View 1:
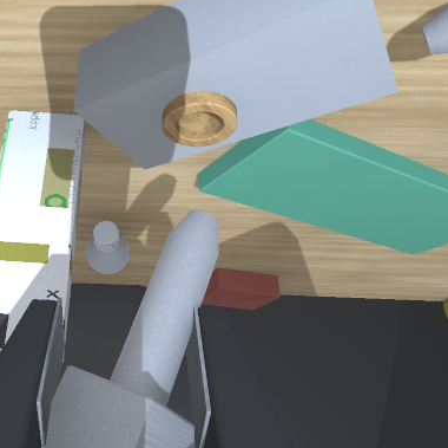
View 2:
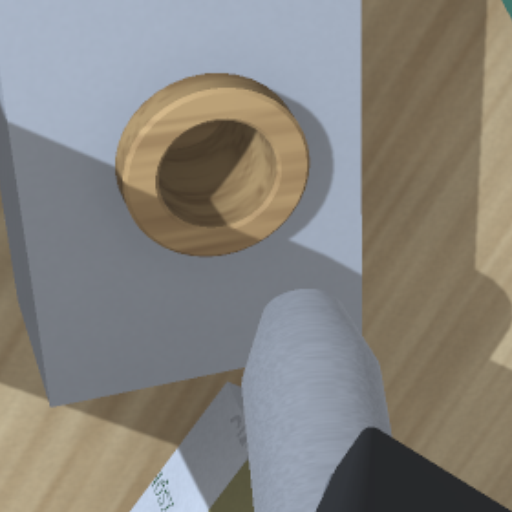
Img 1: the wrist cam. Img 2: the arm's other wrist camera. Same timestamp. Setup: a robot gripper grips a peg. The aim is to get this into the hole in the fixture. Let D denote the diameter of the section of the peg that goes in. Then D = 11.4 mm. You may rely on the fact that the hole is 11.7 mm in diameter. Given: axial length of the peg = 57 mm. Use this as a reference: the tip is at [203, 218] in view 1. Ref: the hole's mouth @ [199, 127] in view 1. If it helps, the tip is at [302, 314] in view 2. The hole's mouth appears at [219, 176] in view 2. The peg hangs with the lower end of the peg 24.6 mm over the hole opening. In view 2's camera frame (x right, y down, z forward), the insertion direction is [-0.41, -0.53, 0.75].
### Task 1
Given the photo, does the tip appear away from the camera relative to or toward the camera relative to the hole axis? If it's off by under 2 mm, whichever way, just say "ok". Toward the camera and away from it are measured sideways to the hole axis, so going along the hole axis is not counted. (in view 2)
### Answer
ok
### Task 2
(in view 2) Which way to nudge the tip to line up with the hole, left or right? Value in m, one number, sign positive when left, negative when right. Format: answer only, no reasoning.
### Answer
0.0004
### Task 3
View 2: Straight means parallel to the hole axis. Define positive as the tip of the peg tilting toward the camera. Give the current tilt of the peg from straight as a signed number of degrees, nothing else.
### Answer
12.0
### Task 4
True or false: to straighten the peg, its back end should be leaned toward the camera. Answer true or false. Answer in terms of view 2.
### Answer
true
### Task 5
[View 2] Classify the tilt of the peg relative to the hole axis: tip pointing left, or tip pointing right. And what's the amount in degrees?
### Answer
Right, 16.8°
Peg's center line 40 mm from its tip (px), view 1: [136, 397]
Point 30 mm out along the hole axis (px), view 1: [204, 239]
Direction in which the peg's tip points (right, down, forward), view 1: [0.40, -0.81, 0.43]
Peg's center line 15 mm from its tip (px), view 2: [322, 462]
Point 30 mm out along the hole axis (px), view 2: [315, 346]
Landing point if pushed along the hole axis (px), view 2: [226, 179]
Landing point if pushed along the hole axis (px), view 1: [199, 129]
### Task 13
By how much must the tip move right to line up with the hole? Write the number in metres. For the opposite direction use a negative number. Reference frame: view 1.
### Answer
0.0002
